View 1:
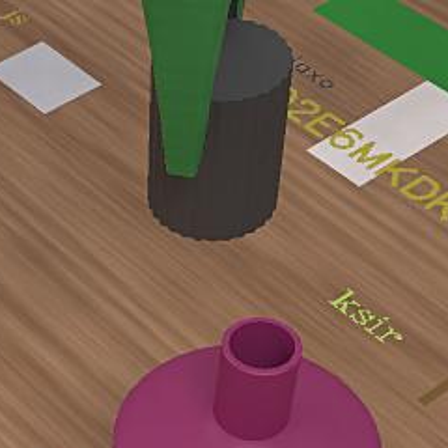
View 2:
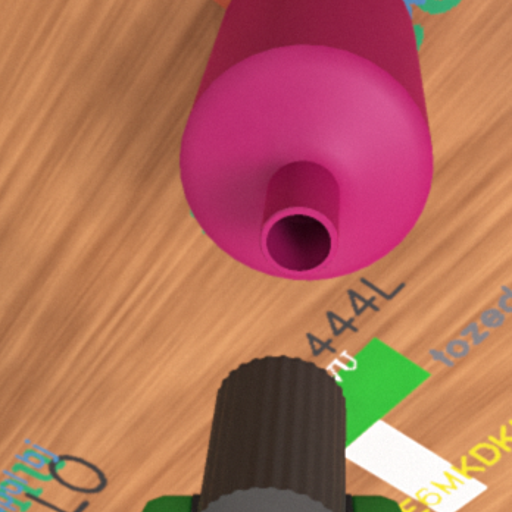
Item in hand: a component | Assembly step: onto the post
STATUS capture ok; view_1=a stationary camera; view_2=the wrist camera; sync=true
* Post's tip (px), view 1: [262, 344]
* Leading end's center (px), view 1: [212, 198]
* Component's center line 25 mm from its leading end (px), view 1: [221, 66]
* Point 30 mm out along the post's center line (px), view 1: [283, 213]
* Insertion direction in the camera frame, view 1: [0.06, 0.63, 0.77]
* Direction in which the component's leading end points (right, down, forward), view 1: [0.09, 0.63, 0.77]
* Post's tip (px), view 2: [298, 243]
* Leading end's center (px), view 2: [281, 405]
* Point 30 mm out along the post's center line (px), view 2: [289, 348]
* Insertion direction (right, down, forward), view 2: [0.07, -0.65, 0.75]
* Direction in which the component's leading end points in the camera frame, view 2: [0.06, -0.68, 0.73]
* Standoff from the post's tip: 29.8 mm
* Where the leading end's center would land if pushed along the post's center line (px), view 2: [291, 298]
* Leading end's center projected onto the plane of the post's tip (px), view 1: [197, 328]
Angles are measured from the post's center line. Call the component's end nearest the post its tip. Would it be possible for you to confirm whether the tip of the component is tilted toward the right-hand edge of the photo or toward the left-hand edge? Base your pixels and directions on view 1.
It is tilted toward the right-hand edge.
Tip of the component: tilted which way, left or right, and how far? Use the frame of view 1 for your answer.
1.7° to the right
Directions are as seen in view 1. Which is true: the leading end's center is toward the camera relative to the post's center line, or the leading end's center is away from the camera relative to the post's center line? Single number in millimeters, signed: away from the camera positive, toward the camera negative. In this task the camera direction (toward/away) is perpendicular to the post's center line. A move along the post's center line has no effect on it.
2.1
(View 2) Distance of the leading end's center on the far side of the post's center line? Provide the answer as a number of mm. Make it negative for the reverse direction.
11.5
